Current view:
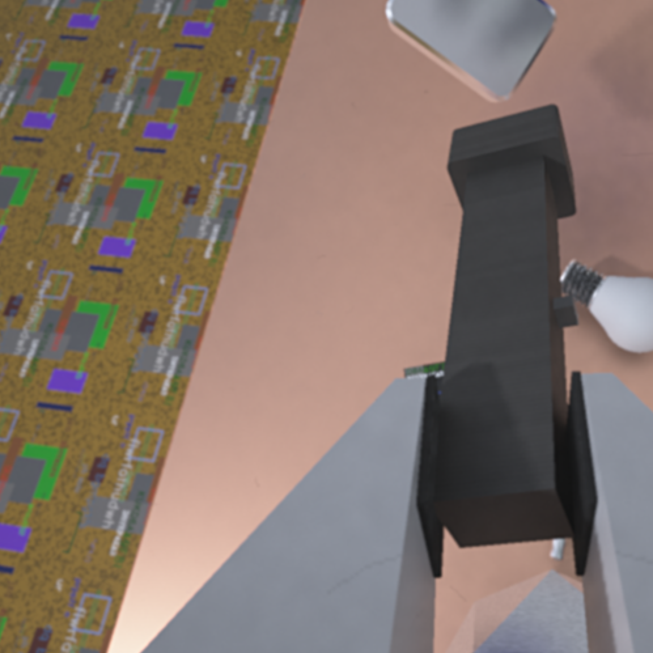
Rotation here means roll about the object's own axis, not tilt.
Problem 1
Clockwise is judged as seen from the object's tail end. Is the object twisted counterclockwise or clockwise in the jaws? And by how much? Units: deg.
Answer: Counterclockwise, 14°

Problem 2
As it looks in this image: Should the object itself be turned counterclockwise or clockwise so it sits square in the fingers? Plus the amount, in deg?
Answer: Clockwise, 14°
